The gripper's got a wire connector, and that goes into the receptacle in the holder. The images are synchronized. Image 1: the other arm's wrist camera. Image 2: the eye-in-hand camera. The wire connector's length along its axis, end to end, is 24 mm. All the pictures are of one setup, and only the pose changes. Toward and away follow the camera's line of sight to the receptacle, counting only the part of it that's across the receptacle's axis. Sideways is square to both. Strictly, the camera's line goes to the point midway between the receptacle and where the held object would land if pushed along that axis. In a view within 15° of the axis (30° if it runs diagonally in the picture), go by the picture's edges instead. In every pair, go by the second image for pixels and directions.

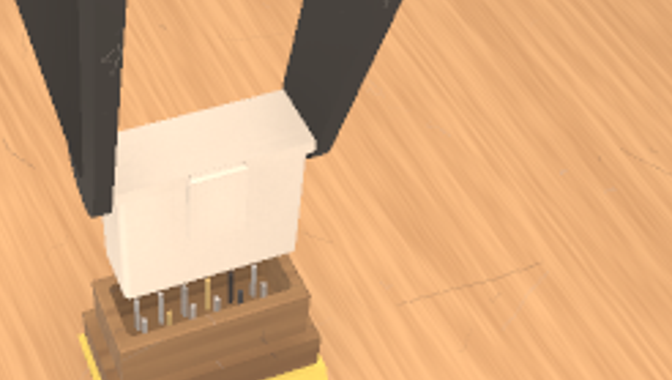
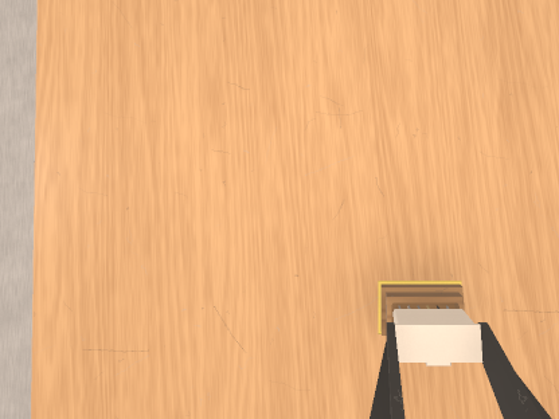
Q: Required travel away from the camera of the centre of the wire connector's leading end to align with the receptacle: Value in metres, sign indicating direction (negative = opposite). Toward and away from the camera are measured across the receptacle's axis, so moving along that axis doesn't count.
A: 0.0000

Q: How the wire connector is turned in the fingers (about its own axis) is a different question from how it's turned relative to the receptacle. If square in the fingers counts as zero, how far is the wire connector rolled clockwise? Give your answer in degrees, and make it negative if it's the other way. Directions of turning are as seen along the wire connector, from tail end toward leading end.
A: 0.0

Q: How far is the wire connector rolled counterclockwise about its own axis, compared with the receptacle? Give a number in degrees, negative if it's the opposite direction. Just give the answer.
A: 0.0
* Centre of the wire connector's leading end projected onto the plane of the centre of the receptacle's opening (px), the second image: [425, 317]

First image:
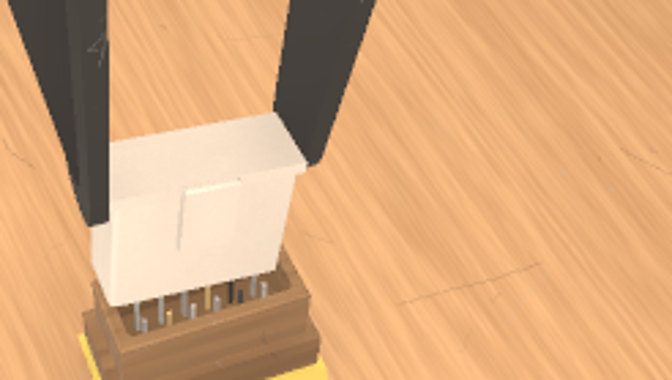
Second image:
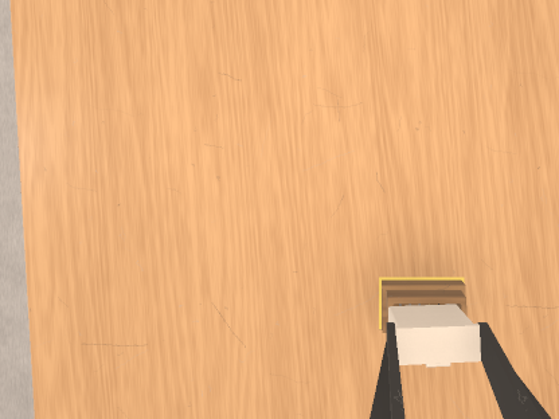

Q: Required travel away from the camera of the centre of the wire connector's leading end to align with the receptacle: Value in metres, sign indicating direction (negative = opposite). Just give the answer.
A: 0.0019

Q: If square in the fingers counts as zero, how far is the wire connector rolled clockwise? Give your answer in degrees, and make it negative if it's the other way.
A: 0.0

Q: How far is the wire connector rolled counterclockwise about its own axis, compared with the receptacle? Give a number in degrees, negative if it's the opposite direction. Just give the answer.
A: 0.0
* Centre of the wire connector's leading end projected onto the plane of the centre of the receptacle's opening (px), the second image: [421, 314]

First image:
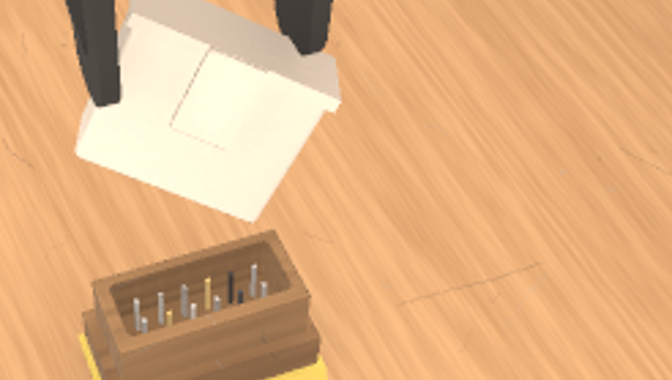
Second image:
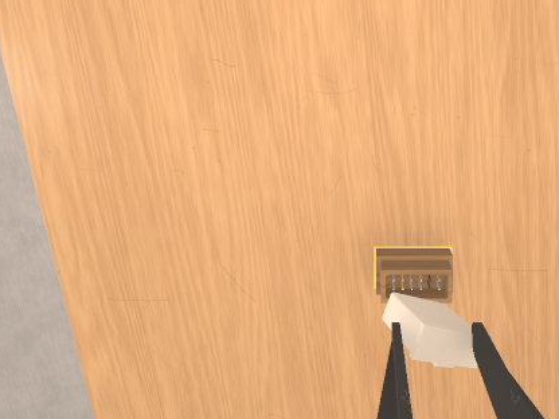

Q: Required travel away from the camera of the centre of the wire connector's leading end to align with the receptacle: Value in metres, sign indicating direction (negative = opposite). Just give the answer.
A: 0.0043

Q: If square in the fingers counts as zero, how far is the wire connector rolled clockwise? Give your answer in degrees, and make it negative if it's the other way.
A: 24.2

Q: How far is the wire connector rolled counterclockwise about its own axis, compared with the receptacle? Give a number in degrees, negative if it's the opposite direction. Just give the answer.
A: -24.1
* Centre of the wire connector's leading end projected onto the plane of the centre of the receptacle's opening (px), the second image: [408, 279]

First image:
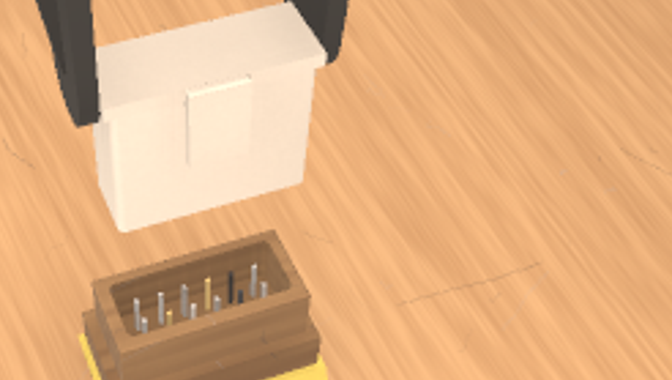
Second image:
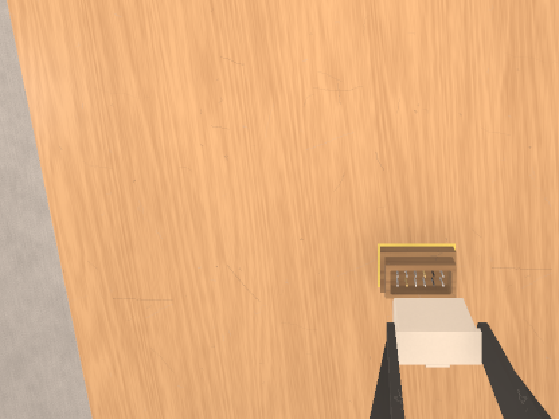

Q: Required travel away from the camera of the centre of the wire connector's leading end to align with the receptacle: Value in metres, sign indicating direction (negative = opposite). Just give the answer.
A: 0.0000

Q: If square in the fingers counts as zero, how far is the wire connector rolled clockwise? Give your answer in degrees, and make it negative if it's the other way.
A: 0.0

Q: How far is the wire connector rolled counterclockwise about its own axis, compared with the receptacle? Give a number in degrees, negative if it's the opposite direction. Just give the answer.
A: 0.0
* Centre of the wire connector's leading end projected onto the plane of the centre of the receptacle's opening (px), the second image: [421, 282]

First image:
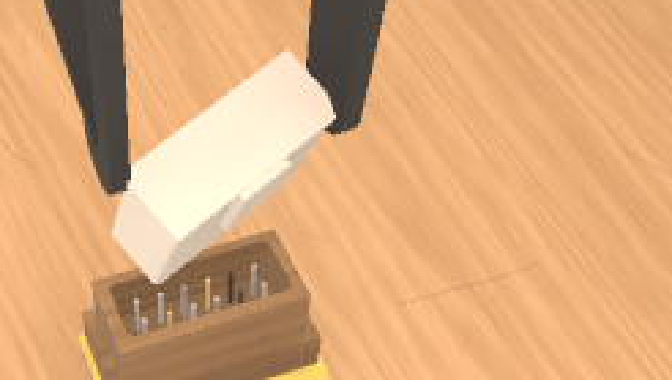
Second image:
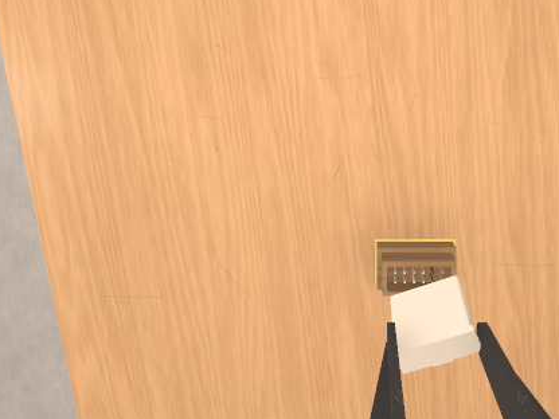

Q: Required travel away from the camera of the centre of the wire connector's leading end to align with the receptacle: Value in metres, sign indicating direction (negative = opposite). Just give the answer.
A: 0.0016

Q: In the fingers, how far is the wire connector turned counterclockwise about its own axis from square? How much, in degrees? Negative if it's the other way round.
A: 22.4

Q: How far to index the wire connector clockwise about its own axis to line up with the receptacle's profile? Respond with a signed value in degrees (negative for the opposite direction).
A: 22.8
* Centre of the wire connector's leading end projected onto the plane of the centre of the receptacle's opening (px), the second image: [421, 274]
